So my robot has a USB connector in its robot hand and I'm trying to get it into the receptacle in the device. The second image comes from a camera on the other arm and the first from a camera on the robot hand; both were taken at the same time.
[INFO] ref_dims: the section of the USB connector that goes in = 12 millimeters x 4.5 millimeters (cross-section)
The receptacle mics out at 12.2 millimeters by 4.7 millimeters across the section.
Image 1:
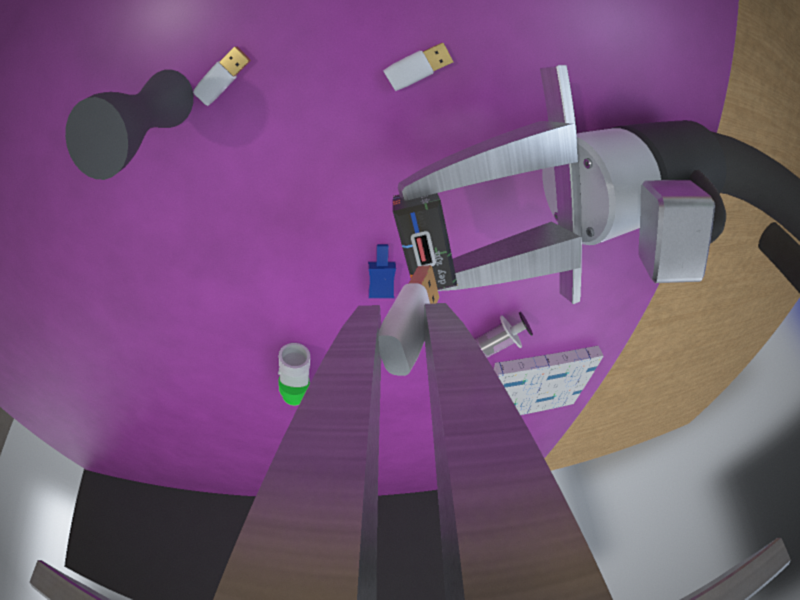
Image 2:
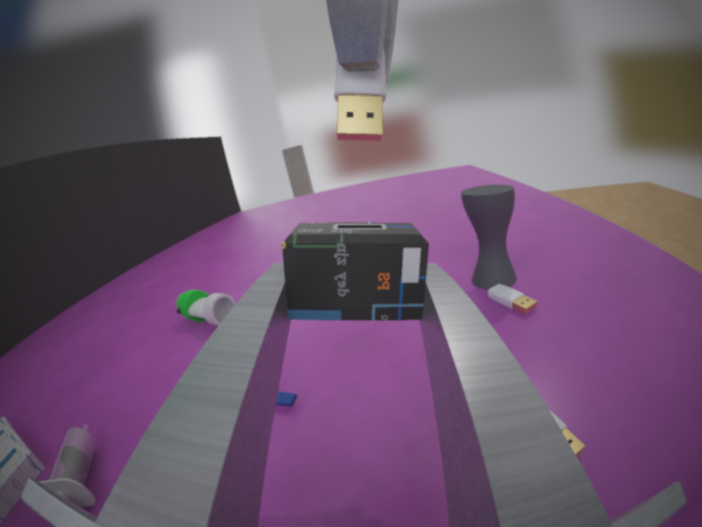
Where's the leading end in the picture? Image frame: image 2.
[359, 137]
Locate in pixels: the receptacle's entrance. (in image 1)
[423, 250]
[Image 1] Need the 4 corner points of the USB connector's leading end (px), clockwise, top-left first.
[417, 265], [431, 264], [439, 297], [426, 298]
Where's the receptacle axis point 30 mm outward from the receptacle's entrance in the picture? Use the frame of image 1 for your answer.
[430, 290]
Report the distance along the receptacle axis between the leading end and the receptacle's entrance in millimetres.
24.3 mm
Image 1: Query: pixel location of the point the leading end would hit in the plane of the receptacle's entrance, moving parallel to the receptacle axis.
[423, 250]
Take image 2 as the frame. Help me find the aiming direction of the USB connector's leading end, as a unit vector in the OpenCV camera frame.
[-0.02, 1.00, 0.00]
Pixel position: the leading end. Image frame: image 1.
[429, 281]
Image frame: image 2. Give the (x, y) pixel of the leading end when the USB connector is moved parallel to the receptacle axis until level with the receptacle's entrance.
[359, 226]
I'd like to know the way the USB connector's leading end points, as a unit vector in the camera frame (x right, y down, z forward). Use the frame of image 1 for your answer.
[0.32, -0.56, 0.77]
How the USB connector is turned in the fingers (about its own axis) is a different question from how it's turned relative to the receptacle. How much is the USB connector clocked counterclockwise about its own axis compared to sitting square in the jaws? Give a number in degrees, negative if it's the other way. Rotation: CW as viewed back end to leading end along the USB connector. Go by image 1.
14
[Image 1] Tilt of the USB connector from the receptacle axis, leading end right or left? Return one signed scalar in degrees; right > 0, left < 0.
19
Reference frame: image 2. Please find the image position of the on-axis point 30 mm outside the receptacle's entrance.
[359, 116]
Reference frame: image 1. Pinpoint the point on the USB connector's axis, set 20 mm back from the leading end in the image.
[410, 320]
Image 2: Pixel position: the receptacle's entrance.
[359, 226]
